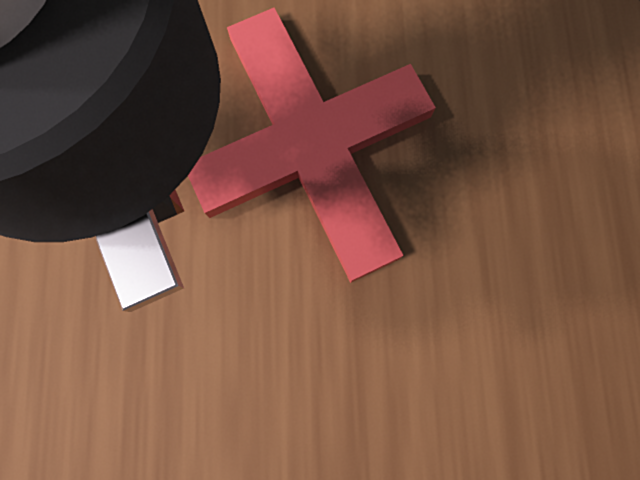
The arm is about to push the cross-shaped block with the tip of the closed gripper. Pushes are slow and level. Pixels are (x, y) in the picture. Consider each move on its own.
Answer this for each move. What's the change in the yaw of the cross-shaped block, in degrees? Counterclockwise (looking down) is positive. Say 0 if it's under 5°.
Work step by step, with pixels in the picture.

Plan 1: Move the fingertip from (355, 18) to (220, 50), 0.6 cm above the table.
Center of mass: (311, 140)
Looking along the push, its line passes 5.9 cm right of the center of mass.
Pushing on the right turns it counterclockwise.
Answer: 27

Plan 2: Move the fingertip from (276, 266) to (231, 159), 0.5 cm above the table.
Center of mass: (311, 140)
Looking along the push, its line passes 4.0 cm left of the center of mass.
Pushing on the left turns it clockwise.
Answer: -27

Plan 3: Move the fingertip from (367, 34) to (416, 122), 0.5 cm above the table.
Center of mass: (311, 140)
Looking along the push, its line passes 5.2 cm left of the center of mass.
Pushing on the left turns it clockwise.
Answer: -29

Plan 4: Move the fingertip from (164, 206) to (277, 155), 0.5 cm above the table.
Center of mass: (311, 140)
The line of the push goes through the center of mass.
That leaves almost no lever to turn it.
Answer: 0

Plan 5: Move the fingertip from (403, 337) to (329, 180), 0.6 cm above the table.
Center of mass: (311, 140)
The line of the push goes through the center of mass.
That leaves almost no lever to turn it.
Answer: 0

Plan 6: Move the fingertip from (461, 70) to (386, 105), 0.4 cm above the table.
Center of mass: (311, 140)
The line of the push goes through the center of mass.
That leaves almost no lever to turn it.
Answer: 0
